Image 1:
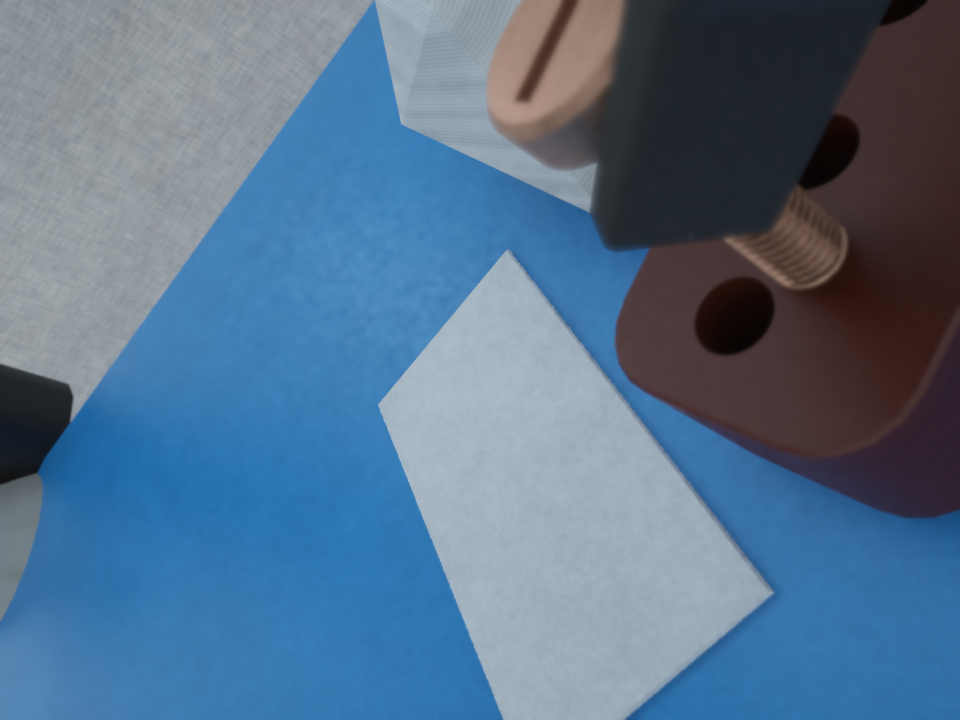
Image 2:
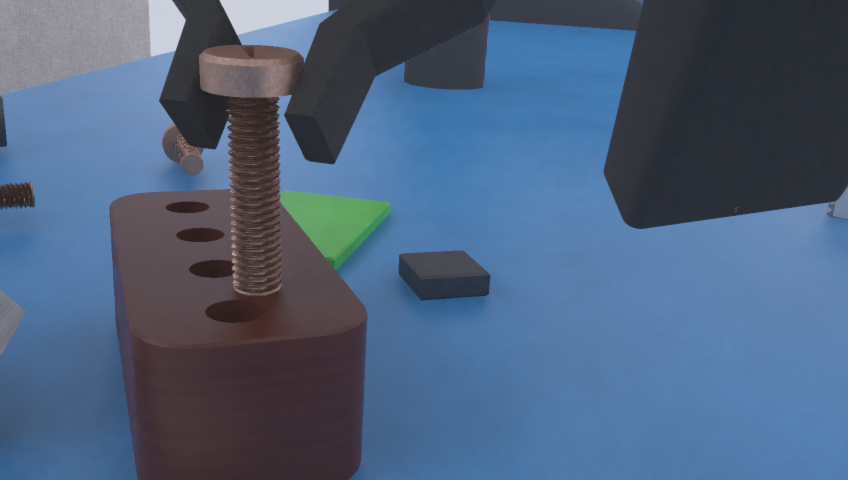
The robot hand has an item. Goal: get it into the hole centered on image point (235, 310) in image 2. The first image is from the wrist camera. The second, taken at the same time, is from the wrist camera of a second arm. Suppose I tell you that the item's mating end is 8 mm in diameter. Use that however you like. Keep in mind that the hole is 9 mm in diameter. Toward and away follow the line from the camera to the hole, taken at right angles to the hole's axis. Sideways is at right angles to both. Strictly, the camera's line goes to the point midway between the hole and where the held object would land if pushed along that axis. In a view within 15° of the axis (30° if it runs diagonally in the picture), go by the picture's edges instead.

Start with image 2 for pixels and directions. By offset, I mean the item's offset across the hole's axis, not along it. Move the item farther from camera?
No
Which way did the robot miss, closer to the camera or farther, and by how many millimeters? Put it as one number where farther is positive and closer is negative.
+9 mm
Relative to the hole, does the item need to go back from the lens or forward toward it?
Forward toward the lens, 9 mm.
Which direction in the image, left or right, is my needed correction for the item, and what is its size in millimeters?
Left, 3 mm
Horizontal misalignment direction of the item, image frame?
right
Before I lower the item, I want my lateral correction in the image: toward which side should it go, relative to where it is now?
The left.
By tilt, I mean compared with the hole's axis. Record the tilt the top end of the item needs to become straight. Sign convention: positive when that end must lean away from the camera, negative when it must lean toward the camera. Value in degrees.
3°
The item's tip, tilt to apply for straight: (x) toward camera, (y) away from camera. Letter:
x
